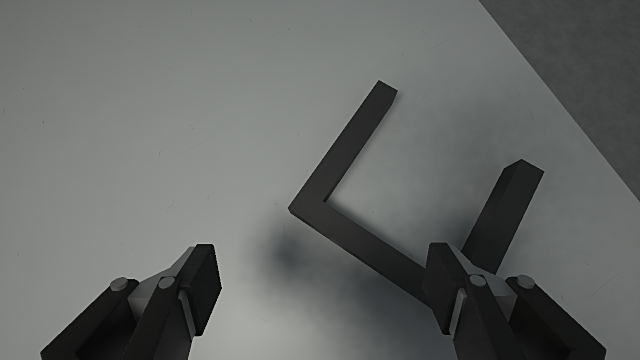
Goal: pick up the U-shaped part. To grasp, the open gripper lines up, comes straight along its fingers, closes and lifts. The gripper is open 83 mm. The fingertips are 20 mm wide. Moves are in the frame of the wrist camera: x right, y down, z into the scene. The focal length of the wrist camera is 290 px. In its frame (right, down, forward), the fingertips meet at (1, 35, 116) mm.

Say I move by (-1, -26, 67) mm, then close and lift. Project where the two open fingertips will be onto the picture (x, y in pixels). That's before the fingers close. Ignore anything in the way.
(253, 194) and (384, 193)

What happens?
The fingers miss it, and close on air.

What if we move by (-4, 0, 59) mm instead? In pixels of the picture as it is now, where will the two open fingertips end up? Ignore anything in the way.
(245, 237) and (382, 236)

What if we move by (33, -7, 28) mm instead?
(303, 236) and (470, 235)

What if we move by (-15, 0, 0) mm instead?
(181, 267) and (387, 265)

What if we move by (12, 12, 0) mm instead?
(247, 296) and (454, 295)
